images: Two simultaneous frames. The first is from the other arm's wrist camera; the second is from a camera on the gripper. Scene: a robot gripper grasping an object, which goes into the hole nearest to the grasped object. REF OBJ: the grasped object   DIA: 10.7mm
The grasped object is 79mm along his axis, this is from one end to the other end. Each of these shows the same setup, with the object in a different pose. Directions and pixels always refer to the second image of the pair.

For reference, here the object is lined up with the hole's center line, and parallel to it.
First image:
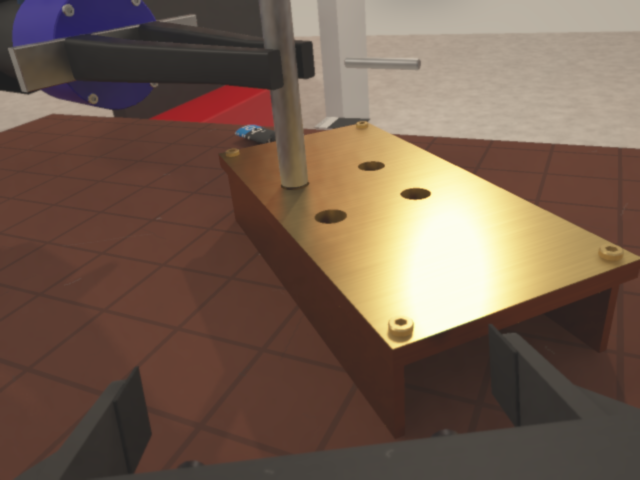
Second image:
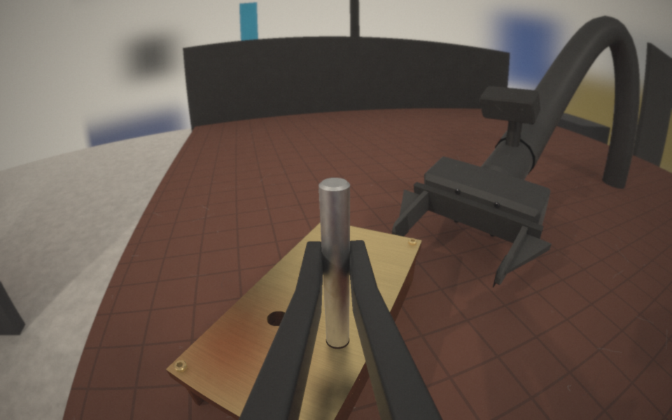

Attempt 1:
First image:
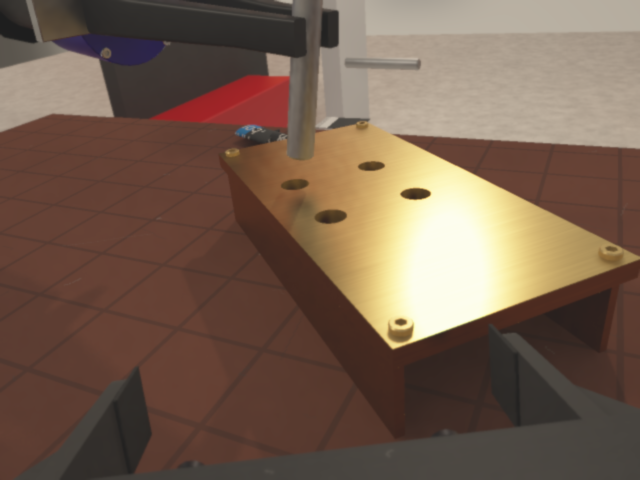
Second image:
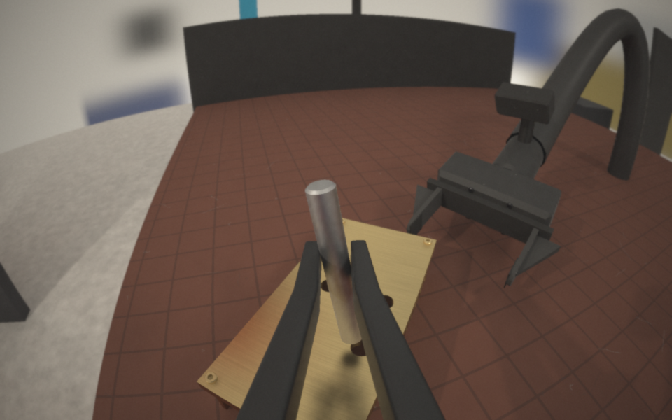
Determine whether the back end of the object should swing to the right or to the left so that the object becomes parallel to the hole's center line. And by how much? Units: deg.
9 deg right
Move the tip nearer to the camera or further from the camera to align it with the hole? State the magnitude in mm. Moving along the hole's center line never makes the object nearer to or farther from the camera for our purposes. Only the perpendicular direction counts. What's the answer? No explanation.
0.9 mm further
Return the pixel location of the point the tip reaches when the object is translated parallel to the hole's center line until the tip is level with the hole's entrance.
(351, 348)
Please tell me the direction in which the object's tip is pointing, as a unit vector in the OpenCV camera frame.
[0.17, 0.87, 0.46]
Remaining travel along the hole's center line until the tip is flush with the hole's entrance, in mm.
9.6 mm

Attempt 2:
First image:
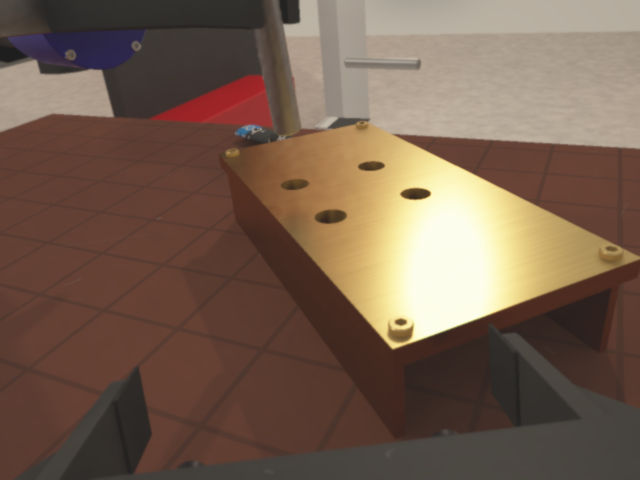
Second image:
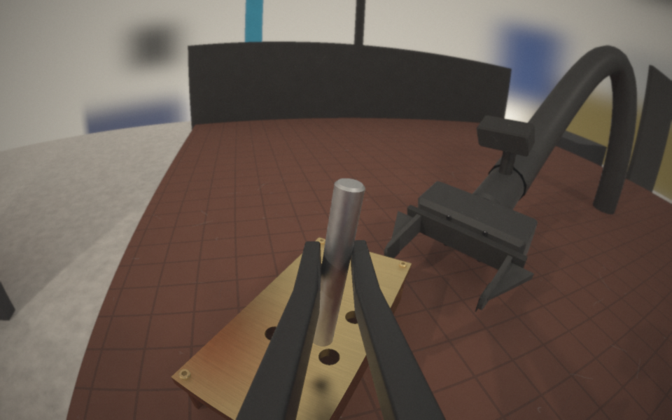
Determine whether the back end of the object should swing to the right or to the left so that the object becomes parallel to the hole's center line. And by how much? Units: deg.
6 deg left
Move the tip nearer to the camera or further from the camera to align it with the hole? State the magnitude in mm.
4.7 mm further
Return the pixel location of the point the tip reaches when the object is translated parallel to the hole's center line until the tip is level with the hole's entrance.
(320, 363)
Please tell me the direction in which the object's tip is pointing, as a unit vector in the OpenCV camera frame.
[-0.15, 0.89, 0.44]
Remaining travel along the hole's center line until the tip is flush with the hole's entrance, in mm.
19.6 mm

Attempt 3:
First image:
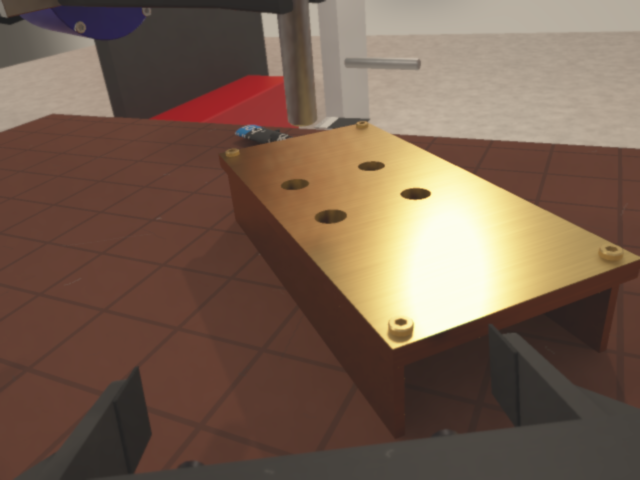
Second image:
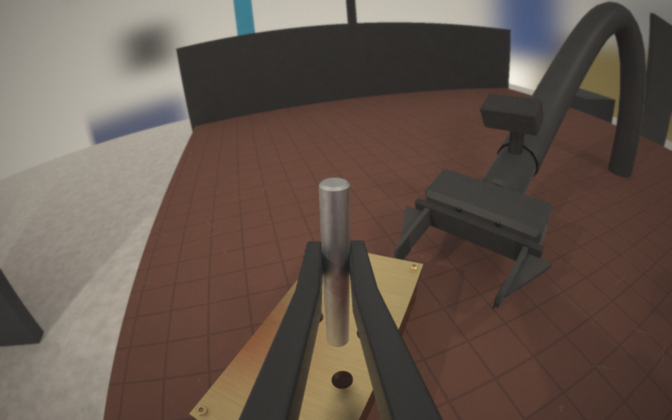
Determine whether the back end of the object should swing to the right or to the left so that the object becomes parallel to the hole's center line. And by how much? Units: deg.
4 deg left
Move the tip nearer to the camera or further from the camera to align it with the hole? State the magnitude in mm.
7.4 mm nearer
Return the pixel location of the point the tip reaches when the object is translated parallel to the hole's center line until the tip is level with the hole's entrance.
(341, 368)
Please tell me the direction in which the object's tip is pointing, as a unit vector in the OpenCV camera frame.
[0.02, 0.90, 0.44]
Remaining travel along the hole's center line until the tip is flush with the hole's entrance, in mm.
26.0 mm
